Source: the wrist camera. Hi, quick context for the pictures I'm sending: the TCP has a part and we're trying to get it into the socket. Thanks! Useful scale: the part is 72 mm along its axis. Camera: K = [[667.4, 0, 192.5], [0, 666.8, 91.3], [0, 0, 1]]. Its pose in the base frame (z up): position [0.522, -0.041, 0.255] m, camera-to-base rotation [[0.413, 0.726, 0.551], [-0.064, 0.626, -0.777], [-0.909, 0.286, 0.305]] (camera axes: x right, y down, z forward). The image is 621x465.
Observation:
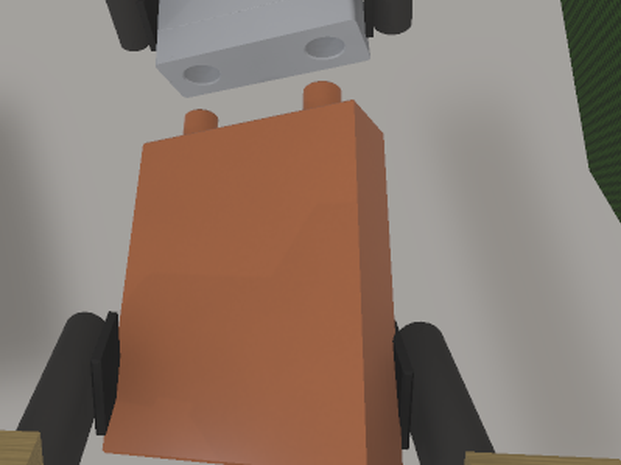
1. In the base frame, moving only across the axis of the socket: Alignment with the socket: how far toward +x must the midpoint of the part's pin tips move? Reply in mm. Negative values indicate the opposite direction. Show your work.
Move to the right ≈ 1.0 mm, along [0.33, -0.01, -0.94]
Move away from the viewer ≈ 2.4 mm, along [0.88, -0.37, 0.31]
x: 1.0 × 0.33 + 2.4 × 0.88 = 2.4 mm
Answer: 2.4
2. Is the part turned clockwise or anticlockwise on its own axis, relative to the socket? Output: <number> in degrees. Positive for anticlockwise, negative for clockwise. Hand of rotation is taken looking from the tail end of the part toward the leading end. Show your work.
Across its leading end, its midline runs from [188, 118] to [339, 85]
Matched to the socket, that would run from [181, 113] to [343, 91]
So it's rolled about 9° anticlockwise
Answer: 9
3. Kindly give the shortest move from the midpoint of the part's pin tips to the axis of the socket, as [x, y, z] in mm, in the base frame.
[2.4, -0.9, -0.2]
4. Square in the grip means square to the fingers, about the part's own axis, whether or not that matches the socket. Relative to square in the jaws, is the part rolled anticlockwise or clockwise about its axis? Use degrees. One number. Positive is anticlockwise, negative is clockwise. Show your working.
Across its leading end, its midline runs from [188, 118] to [339, 85]
Square in the fingers, that would run from [174, 100] to [345, 106]
So it's rolled about 29° anticlockwise
Answer: 29
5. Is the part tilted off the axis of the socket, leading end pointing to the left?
No
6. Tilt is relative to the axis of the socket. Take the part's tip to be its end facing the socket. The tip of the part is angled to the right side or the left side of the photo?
It is angled to the right side.
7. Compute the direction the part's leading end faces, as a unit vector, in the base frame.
[-0.33, -0.93, -0.18]
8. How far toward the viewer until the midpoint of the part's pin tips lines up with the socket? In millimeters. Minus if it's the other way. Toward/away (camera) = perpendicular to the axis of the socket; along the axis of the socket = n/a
-2.4
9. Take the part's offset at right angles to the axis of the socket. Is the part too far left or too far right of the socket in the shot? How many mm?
Left, 1.0 mm
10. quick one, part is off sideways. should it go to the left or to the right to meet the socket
to the right
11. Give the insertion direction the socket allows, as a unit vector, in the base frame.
[-0.35, -0.93, -0.11]
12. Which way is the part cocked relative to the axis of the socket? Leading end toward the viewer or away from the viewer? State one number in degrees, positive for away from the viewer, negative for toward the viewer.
0
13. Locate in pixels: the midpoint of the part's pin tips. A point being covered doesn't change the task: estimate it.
[258, 103]
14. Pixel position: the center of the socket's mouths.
[261, 62]
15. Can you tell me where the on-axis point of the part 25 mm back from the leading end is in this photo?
[254, 208]
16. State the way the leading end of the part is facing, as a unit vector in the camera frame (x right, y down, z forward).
[0.09, -0.87, 0.48]
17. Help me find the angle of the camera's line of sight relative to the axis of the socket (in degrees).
58°
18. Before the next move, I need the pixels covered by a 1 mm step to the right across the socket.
4.2
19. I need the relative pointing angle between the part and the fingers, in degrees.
46°
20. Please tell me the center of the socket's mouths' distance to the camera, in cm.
16.0 cm
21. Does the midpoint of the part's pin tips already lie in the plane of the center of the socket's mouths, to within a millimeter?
No
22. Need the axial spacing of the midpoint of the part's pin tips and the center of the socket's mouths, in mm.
12.3 mm
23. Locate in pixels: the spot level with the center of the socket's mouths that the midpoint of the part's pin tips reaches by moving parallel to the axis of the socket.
[257, 57]
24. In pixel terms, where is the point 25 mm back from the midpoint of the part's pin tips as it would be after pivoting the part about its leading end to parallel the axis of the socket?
[262, 208]
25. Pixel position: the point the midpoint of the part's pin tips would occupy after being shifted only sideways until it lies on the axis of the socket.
[263, 107]
